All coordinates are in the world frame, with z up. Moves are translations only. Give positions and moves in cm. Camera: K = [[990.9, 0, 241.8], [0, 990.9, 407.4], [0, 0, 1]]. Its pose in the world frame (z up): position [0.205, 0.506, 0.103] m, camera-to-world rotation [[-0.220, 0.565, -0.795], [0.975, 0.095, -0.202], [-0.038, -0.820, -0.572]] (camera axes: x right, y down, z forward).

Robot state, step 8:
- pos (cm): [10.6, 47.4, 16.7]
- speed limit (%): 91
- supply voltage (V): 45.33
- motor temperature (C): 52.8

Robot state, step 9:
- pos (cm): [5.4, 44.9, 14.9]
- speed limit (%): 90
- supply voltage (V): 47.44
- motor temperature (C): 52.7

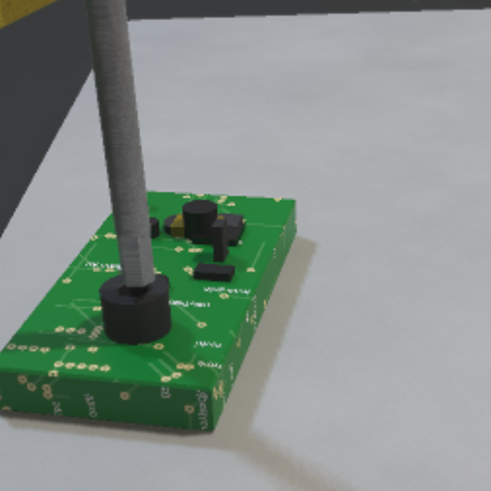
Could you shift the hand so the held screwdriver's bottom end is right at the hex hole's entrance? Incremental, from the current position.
[-0.3, -0.2, -0.3]
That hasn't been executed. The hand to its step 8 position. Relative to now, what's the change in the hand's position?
[5.2, 2.5, 1.8]
